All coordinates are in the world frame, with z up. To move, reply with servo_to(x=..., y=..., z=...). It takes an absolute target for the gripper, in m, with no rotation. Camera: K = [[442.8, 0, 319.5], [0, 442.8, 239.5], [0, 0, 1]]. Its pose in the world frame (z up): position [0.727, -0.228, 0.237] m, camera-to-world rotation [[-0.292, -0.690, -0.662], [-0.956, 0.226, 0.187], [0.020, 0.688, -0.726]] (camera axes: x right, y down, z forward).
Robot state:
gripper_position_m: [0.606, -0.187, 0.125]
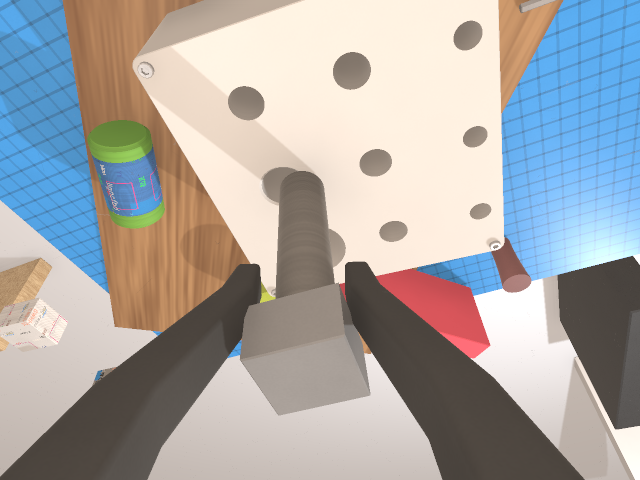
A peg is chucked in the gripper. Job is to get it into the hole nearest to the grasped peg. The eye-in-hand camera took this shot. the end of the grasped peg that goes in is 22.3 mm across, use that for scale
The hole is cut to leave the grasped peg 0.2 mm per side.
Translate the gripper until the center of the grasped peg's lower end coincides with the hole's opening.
servo_to(x=0.609, y=-0.178, z=0.124)
